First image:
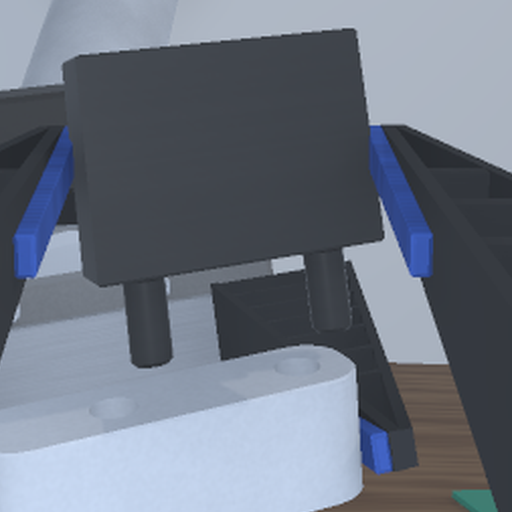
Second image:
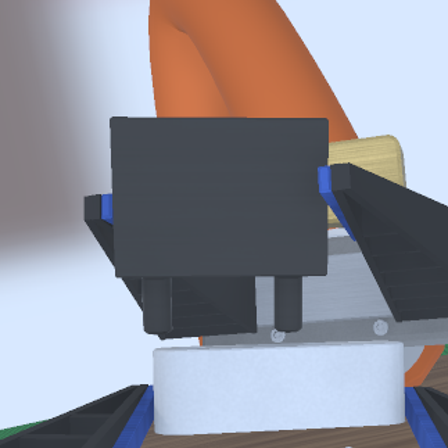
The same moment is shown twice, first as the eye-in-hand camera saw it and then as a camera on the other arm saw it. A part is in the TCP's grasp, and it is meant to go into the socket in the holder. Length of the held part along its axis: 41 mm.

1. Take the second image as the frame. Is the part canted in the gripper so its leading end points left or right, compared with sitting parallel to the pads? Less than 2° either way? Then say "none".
Left

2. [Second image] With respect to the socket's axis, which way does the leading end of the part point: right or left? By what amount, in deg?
Left, 1°

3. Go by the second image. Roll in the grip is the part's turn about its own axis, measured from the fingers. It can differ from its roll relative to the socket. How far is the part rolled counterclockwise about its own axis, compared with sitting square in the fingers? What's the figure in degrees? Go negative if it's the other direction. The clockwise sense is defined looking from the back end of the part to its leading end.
17

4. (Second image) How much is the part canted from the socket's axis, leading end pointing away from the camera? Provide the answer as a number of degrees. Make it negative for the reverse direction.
9

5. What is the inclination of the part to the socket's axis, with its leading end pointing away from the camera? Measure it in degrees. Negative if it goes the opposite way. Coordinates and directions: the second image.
9

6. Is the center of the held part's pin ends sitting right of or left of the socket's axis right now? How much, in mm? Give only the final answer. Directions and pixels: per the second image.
Left, 6.3 mm

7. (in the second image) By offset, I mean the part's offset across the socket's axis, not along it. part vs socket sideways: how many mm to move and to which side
6.3 mm, right

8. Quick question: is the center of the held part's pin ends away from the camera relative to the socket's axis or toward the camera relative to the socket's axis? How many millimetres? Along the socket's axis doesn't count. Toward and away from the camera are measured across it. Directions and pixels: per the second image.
Toward, 3.2 mm

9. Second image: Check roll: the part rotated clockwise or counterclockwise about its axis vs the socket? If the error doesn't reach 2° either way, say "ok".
Clockwise
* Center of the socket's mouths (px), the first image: [208, 386]
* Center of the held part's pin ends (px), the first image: [245, 346]
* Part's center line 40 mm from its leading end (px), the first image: [209, 49]
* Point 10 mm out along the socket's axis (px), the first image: [203, 310]
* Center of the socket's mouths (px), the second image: [255, 345]
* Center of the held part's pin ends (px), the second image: [223, 331]
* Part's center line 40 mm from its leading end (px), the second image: [220, 123]
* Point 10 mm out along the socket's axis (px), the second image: [254, 296]
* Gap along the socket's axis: 3.2 mm
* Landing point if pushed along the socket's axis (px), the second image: [223, 347]
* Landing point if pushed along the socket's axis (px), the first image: [246, 369]

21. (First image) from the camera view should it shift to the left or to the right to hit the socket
to the left

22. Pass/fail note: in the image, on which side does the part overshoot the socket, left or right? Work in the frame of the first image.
Right
